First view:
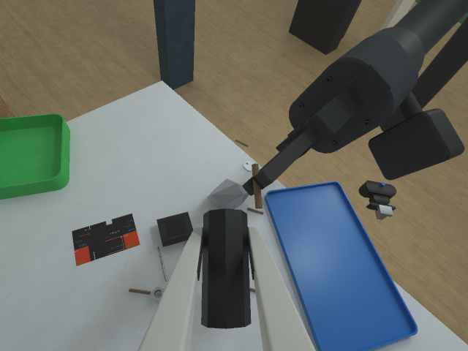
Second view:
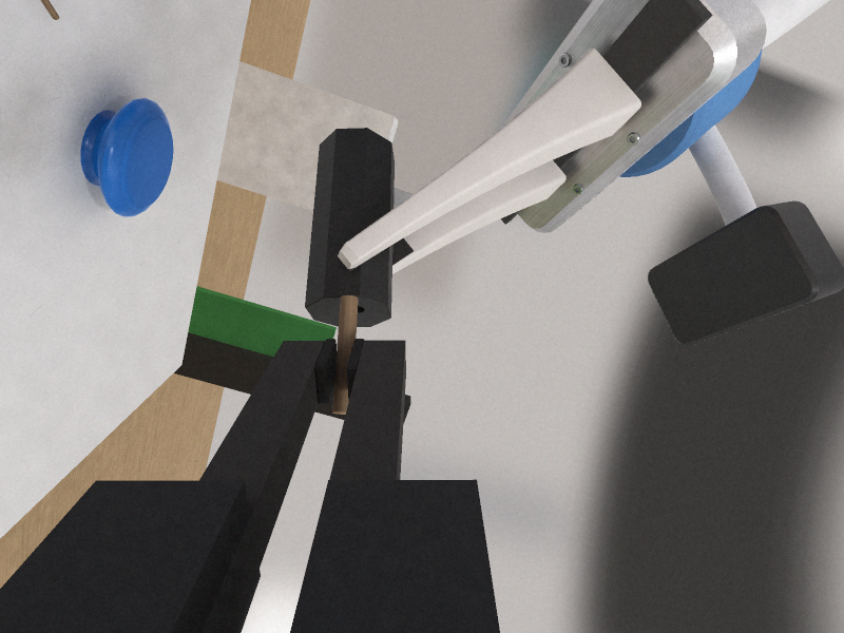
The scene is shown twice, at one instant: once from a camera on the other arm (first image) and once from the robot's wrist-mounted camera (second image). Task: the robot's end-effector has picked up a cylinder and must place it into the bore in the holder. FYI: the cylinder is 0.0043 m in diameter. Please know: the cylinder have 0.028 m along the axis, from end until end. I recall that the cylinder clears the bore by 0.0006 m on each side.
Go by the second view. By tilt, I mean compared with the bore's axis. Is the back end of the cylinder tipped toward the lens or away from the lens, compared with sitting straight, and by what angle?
Away from the lens, 2.3°

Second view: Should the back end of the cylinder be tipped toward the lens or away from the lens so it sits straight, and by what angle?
Toward the lens, 2.3°

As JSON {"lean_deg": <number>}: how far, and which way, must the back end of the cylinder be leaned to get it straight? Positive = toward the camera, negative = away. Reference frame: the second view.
{"lean_deg": 2.3}

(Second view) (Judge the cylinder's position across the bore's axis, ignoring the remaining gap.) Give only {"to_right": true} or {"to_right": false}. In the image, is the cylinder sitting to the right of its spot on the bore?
{"to_right": false}

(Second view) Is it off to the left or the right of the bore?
left

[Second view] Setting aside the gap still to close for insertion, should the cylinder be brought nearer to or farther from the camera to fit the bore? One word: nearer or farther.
farther
